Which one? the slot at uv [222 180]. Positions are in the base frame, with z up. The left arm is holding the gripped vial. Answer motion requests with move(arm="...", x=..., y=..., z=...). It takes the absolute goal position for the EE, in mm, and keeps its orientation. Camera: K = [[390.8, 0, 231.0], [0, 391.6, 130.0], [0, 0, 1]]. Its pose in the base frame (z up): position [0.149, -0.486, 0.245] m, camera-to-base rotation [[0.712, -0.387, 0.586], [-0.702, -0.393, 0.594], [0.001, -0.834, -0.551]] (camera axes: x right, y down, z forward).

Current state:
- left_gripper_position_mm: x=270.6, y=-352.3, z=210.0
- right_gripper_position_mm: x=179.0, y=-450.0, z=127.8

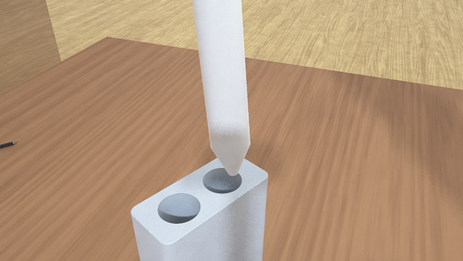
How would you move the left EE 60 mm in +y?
move(arm="left", x=270.6, y=-292.3, z=210.0)
